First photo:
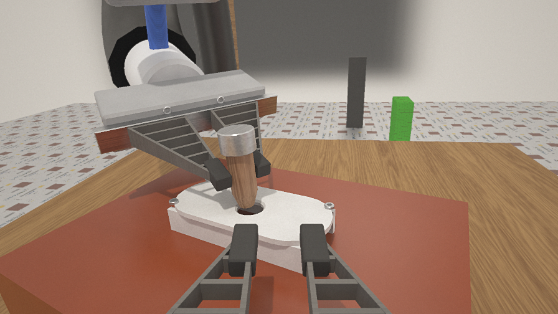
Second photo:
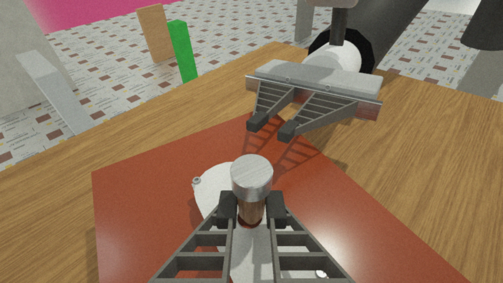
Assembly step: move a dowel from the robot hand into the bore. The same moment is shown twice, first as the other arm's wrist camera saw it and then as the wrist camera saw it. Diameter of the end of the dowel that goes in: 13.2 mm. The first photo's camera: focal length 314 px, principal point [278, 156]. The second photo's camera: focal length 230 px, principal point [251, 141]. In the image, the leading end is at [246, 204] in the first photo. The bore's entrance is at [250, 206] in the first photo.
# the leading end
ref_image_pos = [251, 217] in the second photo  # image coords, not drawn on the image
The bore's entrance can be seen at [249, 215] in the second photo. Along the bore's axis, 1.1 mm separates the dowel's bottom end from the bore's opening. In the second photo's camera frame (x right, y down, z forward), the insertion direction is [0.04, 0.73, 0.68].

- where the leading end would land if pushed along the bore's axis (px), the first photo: [247, 206]
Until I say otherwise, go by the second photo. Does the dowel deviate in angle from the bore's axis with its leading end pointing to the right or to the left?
left
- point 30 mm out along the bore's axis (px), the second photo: [246, 181]
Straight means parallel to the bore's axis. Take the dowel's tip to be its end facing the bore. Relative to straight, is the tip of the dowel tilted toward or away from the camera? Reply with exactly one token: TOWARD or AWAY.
AWAY
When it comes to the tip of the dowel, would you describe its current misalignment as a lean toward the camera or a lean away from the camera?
Away
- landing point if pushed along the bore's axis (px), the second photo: [251, 218]
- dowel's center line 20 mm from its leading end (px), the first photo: [241, 168]
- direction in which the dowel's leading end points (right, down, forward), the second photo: [0.00, 0.71, 0.70]
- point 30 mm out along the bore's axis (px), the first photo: [245, 152]
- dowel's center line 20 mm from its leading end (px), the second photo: [251, 196]
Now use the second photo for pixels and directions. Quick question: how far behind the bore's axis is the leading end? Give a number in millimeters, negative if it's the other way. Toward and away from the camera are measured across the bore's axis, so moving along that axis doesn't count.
-1.7
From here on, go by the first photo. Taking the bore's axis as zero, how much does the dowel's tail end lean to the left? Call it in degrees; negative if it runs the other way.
+2.9
